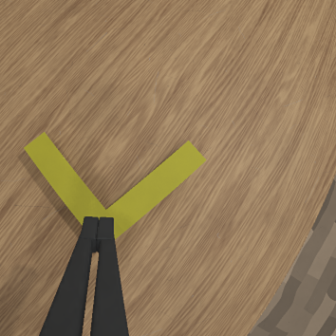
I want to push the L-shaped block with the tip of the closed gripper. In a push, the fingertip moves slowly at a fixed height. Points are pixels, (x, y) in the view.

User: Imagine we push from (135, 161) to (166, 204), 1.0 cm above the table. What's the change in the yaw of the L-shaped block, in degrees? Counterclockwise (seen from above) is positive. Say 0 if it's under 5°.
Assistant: -28
